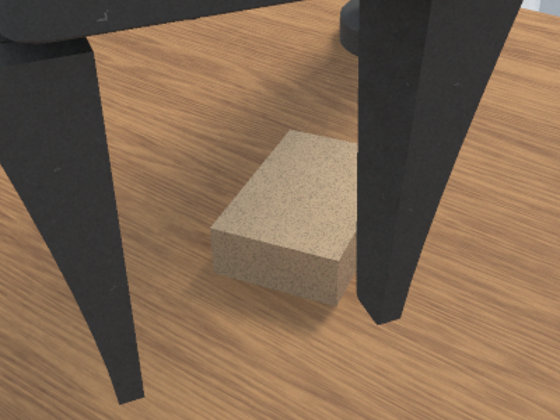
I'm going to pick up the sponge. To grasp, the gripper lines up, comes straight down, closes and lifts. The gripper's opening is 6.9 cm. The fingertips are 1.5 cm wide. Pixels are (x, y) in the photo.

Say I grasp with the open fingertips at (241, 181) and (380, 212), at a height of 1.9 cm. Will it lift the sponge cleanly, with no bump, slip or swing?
Yes.
